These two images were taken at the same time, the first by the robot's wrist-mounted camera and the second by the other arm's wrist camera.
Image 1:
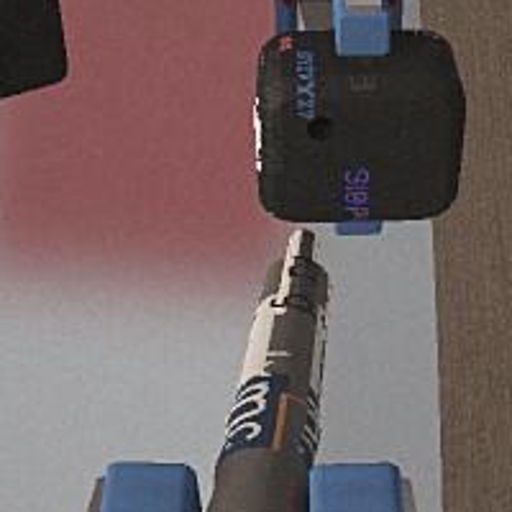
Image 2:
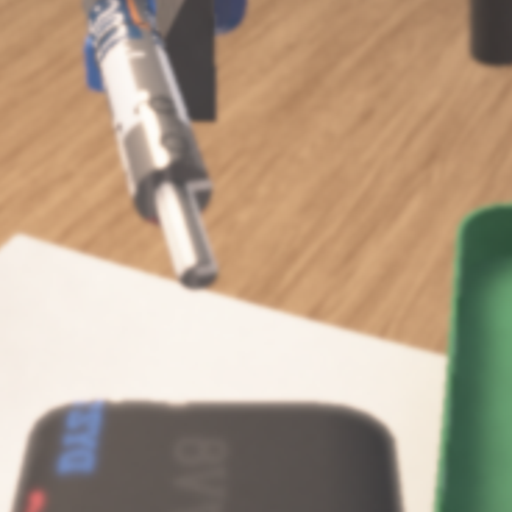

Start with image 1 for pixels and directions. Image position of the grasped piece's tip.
(304, 241)
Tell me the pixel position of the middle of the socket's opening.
(321, 128)
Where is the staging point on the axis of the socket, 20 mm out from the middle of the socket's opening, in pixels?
(325, 217)
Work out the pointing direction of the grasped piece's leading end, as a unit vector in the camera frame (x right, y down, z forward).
[0.07, -0.23, 0.97]
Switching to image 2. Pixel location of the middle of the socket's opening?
(134, 462)
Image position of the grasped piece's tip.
(198, 277)
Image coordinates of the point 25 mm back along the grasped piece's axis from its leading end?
(151, 124)
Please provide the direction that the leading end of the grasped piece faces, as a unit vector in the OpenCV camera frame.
[0.28, 0.53, -0.80]
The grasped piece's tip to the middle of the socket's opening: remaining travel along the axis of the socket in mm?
20.1 mm
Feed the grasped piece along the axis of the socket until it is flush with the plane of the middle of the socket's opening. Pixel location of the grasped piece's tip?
(184, 441)
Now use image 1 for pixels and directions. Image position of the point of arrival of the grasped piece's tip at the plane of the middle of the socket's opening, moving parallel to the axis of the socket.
(303, 151)
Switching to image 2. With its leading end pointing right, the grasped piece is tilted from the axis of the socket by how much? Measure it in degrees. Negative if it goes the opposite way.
16
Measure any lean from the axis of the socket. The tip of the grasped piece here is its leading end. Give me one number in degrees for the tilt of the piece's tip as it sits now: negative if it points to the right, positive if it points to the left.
-16°
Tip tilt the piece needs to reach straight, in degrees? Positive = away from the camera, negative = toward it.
-2°
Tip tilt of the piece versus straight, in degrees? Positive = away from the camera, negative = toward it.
+2°
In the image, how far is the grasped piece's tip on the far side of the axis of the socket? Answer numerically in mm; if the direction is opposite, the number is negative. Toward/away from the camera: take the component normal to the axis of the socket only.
-3.3
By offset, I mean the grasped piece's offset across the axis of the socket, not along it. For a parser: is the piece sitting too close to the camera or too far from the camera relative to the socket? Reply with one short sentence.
It is too close to the camera.
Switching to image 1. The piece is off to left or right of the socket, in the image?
Left
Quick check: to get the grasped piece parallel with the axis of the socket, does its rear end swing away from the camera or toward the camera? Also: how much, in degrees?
15° away
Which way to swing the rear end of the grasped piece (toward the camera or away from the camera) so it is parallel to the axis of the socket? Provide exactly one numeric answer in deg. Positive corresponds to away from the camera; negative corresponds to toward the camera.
15
